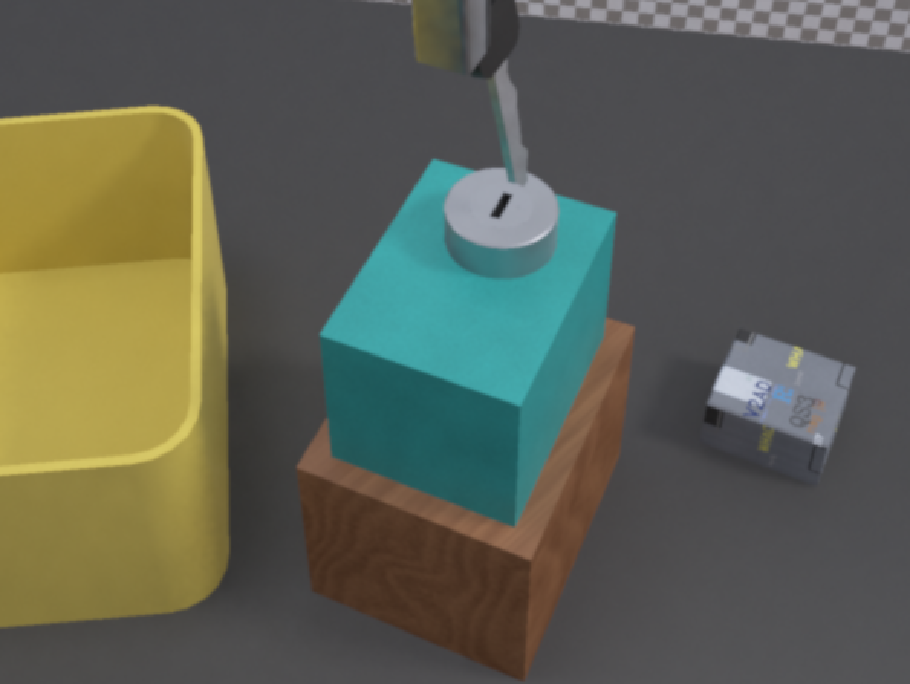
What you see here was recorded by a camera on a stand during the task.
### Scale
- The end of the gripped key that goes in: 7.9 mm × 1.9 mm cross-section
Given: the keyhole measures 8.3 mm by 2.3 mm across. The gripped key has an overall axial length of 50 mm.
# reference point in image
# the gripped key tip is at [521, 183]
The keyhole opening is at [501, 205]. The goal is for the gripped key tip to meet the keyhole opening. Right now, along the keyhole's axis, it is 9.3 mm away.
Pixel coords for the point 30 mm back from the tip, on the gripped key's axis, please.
[498, 65]

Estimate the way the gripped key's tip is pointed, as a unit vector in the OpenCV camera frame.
[0.23, 0.83, 0.51]

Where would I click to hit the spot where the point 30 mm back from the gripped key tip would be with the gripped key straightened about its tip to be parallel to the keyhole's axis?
[525, 75]

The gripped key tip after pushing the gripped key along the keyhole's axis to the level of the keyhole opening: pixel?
[520, 213]

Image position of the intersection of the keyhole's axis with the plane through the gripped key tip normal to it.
[502, 175]

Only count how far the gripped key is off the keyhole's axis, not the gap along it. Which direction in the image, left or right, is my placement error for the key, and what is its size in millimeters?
Right, 4.3 mm

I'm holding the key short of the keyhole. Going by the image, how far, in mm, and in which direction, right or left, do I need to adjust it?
4.3 mm, left

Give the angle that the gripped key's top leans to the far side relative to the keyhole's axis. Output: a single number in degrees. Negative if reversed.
8

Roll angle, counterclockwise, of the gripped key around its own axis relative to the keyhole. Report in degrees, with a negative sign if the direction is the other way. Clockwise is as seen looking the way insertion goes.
-2

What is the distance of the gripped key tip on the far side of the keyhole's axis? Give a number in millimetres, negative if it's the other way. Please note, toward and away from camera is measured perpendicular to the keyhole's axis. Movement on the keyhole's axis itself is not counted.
-2.2

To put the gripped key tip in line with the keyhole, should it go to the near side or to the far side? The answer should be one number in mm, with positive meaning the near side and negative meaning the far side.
-2.2

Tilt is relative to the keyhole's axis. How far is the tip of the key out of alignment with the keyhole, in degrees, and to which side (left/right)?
11 degrees, right

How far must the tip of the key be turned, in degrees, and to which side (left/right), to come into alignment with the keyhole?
11 degrees, left
